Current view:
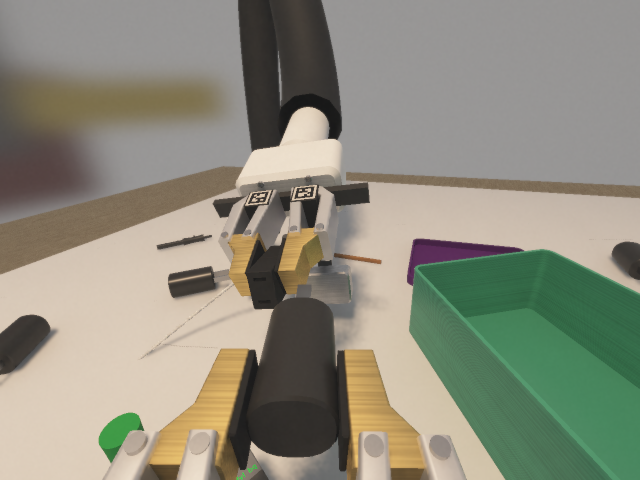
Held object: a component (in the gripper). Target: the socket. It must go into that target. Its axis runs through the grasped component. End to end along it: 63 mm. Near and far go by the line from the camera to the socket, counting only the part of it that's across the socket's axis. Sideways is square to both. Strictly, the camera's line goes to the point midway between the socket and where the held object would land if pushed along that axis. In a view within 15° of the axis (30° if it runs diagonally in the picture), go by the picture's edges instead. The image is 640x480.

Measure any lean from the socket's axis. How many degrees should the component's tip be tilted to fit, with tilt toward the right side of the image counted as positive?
10°
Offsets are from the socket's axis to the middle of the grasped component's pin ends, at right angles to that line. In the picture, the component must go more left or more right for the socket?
More left
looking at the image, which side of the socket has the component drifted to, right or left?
right
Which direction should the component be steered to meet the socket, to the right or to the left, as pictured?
It should be steered to the left.
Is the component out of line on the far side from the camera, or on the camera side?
On the camera side, 13.1 mm.
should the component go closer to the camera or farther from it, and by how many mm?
farther from the camera, 13.1 mm
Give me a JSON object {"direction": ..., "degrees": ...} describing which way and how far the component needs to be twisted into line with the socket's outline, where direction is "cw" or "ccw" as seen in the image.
{"direction": "ccw", "degrees": 8}
